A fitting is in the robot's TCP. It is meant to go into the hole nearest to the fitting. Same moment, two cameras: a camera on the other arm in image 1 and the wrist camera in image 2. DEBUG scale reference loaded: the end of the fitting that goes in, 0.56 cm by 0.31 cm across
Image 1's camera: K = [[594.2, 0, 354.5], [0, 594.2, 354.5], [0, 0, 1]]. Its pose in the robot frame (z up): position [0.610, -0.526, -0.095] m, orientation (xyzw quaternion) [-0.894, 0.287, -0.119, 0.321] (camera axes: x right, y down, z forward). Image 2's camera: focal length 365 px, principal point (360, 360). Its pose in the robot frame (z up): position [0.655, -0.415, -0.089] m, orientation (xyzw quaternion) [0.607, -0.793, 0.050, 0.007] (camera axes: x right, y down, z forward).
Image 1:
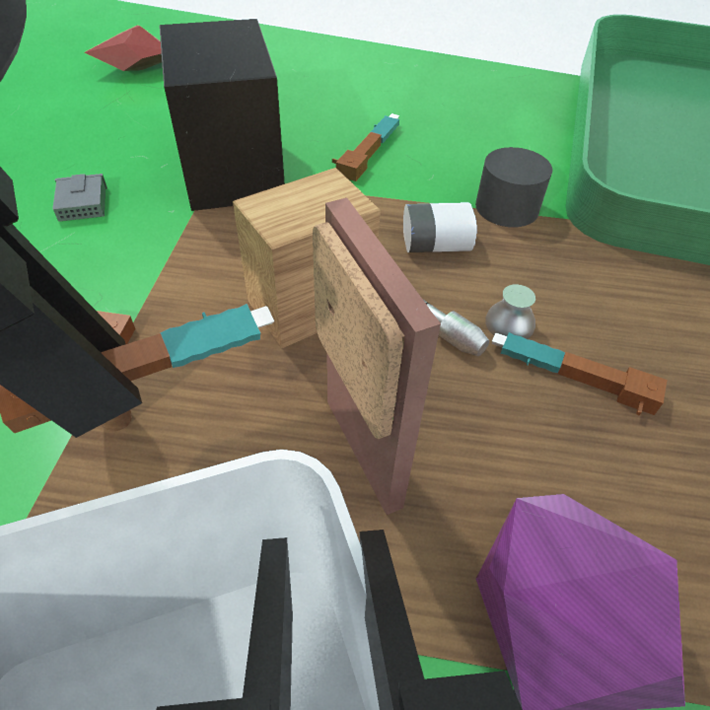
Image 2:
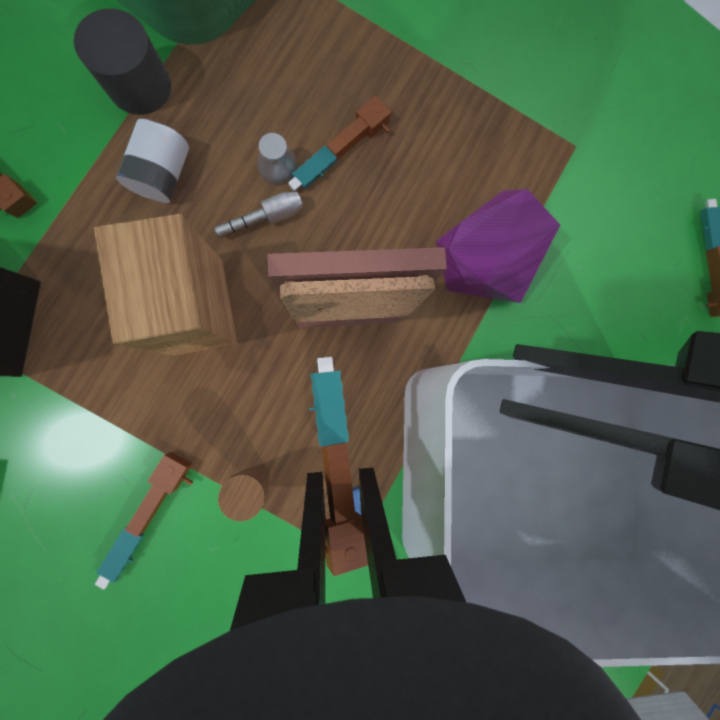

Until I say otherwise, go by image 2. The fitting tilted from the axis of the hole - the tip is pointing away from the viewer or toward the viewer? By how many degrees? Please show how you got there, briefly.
Tip at (323, 358)
50 mm back along its center line: (340, 496)
If it were straight, that would be at (331, 496)
The difference has a component of 1.0 px toward the viewer
At about 0.84 px/mm, that's 1.0 / 0.84 = 1.2 mm
Its back end leans asin(1.2 / 50) = 1° that way, so its tip points away from the viewer
Final answer: 1° away
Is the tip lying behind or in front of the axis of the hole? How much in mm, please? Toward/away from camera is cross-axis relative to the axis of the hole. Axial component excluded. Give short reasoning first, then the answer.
Image 2: tip at (323, 358), hole at (325, 309)
Image 1: tip at (270, 316), hole at (330, 308)
Let g be the gap along the axis, d the offset away from image 2's camera, and s the offset to the right in image 2
s ≈ -1.6 mm
In image 2 it looks 17.8 mm out along the axis: 0.98 g + 0.21 d = 17.8
In image 1 it looks -3.1 mm across the axis (down is positive): 0.66 d + 0.75 s = -3.1
Solving: g = 18.8 mm, d = -2.9 mm
Final answer: 2.9 mm in front
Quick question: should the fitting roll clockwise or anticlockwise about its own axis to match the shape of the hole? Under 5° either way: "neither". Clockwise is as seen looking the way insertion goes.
Anticlockwise
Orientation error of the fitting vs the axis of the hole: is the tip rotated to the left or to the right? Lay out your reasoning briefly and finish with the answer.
Tip at (323, 358)
50 mm back along its center line: (340, 496)
If it were straight, that would be at (331, 496)
The difference has a component of 8.3 px to the right
At about 2.81 px/mm, that's 8.3 / 2.81 = 3.0 mm
Its back end leans asin(3.0 / 50) = 3° that way, so its tip points to the left
Final answer: Left
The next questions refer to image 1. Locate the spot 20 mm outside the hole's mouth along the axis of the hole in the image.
(269, 327)
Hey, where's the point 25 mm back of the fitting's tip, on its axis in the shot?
(188, 343)
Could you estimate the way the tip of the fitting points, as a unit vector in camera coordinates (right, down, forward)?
[0.88, -0.33, 0.34]
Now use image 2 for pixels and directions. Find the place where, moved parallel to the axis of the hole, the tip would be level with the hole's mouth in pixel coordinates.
(320, 307)
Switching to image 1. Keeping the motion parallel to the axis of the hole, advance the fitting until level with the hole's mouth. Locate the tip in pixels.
(328, 298)
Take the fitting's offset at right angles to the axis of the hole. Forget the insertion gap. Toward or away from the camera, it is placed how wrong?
Too much toward the camera
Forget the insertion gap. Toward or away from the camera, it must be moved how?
Away from the camera
